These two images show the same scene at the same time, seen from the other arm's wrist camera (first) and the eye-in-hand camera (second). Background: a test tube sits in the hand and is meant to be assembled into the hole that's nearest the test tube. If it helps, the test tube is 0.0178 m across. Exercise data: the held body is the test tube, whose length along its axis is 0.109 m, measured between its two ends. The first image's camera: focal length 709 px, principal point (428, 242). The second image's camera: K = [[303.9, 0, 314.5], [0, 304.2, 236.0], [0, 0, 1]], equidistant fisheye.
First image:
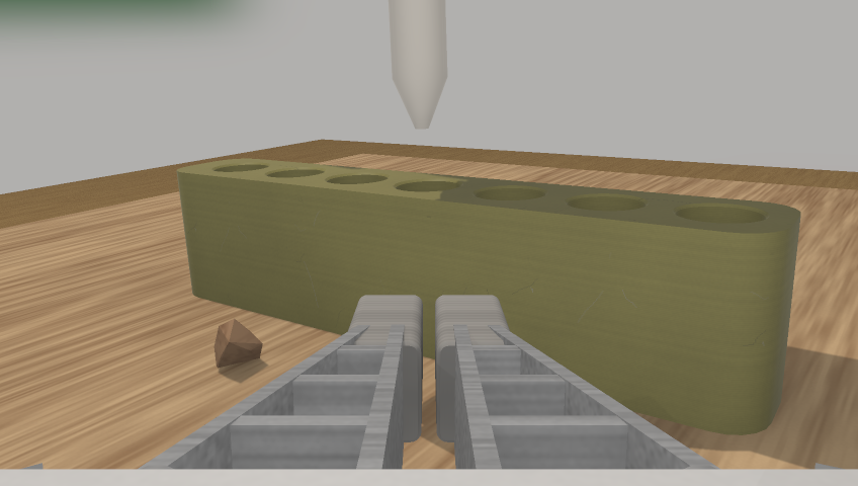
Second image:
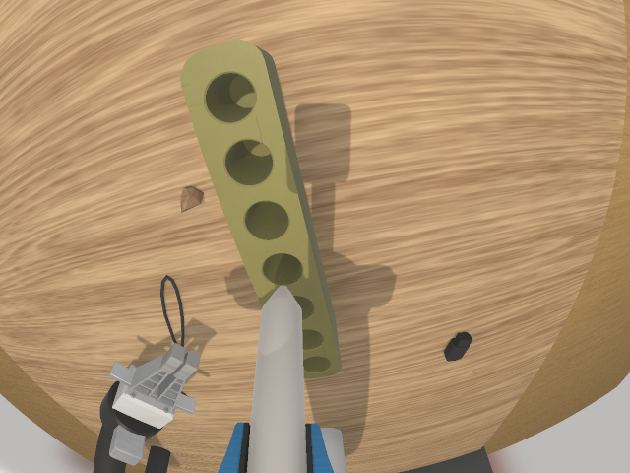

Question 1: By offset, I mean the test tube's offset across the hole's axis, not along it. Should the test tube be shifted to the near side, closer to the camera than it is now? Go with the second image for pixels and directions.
No

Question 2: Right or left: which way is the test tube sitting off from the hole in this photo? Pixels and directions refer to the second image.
right

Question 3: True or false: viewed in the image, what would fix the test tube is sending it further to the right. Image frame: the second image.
False

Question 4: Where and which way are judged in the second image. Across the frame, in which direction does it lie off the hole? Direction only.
right
